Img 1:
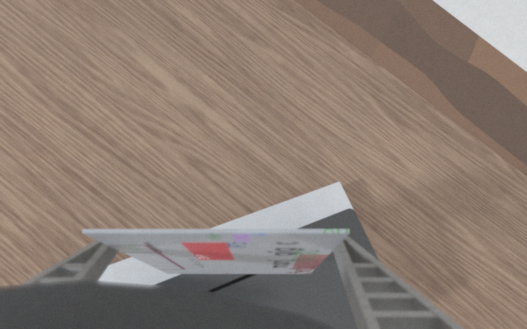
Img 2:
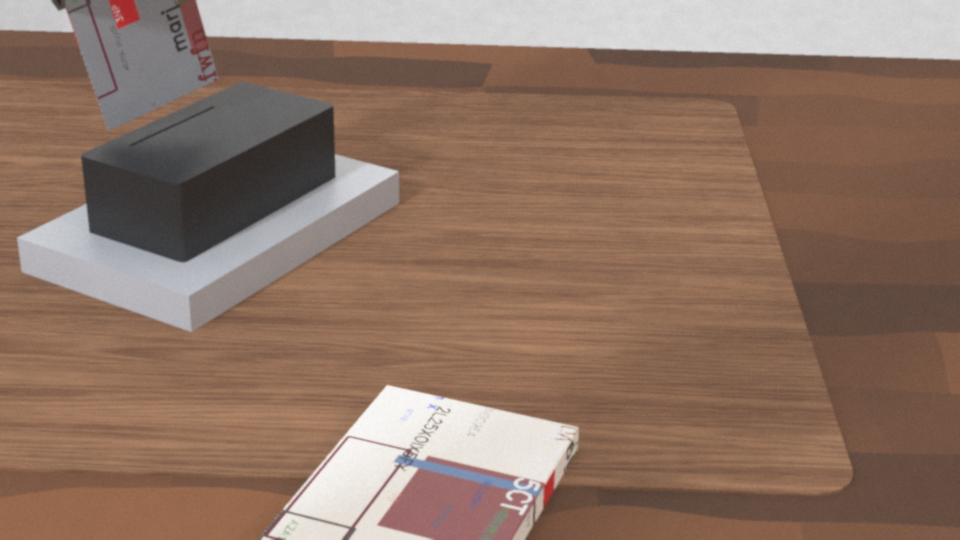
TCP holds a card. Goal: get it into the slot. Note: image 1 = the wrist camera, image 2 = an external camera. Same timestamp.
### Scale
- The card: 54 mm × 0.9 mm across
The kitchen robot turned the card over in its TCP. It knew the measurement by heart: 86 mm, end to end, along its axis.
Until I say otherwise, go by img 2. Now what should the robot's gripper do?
Swing the card's tail end 11° to the right and 10° away from the viewer, pivoting on its leading end. Roll it 24° anticlockwise, as seen from its tail end. Move the card 3 mm to the right and 1 mm away from the viewer. Then guide it straight in.
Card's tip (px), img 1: (238, 272)
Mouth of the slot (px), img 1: (241, 278)
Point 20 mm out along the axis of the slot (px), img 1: (252, 269)
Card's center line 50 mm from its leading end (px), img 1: (229, 254)
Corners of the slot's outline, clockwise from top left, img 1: (178, 302), (297, 253), (298, 256), (179, 306)
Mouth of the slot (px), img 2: (172, 125)
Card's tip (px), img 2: (164, 104)
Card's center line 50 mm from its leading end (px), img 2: (132, 3)
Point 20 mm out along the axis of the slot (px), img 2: (169, 82)
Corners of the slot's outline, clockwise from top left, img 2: (130, 144), (210, 107), (213, 107), (132, 145)
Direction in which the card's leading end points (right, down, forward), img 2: [0.13, 0.77, 0.63]
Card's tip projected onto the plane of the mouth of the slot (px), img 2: (166, 126)
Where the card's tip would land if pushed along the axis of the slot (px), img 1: (233, 277)
